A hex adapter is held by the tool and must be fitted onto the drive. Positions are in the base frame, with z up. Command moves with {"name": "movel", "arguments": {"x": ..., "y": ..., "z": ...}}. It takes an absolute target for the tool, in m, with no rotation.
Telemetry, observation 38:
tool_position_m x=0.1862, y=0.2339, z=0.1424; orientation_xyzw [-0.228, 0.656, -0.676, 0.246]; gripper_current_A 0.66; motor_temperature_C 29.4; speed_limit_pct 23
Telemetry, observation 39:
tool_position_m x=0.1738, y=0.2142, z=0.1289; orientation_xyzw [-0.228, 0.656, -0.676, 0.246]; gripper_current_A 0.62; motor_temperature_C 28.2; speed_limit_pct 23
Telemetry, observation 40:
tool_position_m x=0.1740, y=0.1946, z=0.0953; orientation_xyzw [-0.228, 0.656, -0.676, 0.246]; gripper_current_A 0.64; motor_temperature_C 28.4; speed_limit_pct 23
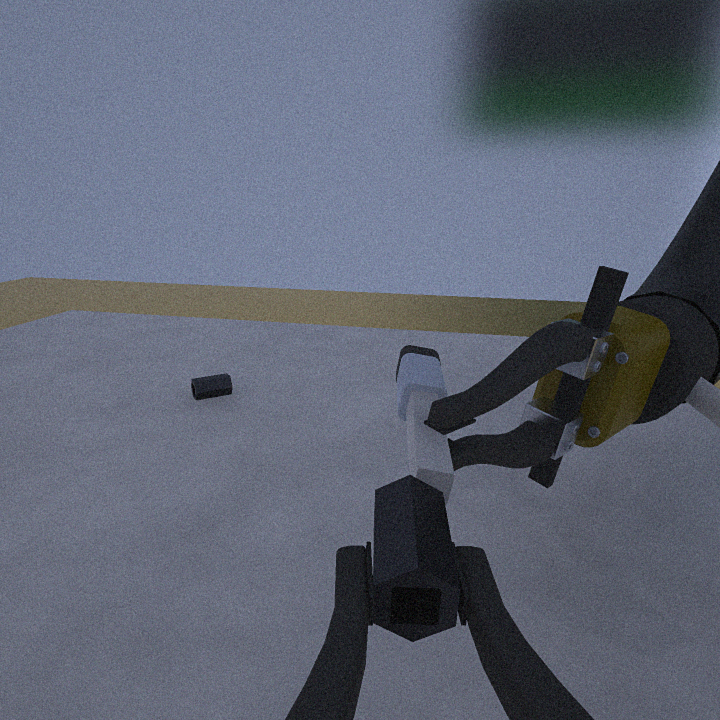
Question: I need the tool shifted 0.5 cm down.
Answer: {"name": "movel", "arguments": {"x": 0.1740, "y": 0.1946, "z": 0.0903}}
